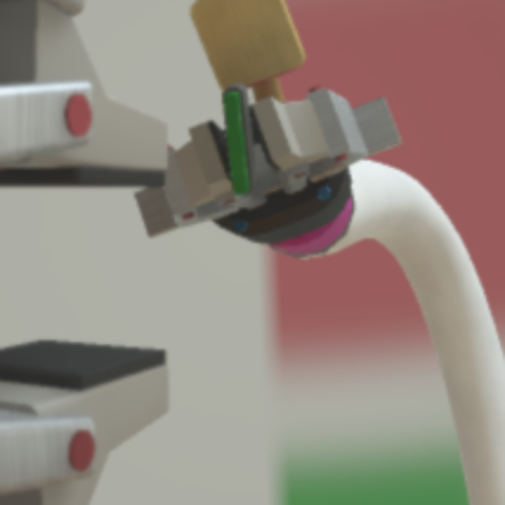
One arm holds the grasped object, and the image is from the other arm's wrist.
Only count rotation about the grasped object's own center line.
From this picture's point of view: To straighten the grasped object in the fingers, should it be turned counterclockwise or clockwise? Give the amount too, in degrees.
Counterclockwise, 15°
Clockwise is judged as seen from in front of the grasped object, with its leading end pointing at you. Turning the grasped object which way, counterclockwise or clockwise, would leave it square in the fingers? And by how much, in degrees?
Counterclockwise, 15°
